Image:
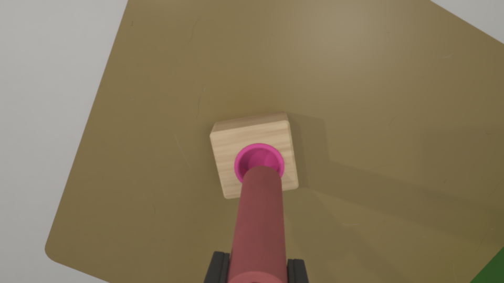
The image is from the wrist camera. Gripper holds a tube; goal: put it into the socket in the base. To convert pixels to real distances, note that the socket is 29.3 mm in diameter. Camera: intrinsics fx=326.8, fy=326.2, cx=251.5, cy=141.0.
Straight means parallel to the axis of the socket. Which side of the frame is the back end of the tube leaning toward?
Left

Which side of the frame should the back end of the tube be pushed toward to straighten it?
Right

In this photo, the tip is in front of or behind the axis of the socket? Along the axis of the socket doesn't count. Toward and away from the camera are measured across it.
Behind

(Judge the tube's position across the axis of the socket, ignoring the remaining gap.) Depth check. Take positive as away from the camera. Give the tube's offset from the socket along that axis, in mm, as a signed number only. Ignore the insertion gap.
+6

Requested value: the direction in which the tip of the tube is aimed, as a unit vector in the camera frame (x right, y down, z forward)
[0.05, -0.38, 0.92]

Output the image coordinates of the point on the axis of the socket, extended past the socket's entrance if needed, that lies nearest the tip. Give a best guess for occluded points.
(259, 174)

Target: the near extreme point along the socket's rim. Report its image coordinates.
(258, 148)

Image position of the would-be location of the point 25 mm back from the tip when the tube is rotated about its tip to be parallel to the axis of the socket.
(262, 201)

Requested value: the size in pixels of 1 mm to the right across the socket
1.4

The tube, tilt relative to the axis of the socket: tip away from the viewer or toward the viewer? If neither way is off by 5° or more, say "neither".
neither

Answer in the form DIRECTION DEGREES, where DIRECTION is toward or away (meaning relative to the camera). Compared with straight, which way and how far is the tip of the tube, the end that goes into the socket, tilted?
toward 2

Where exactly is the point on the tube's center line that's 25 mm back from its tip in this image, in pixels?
(261, 202)

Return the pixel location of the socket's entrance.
(259, 167)

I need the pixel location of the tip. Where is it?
(262, 182)

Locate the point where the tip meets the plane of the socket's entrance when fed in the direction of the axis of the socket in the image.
(261, 175)
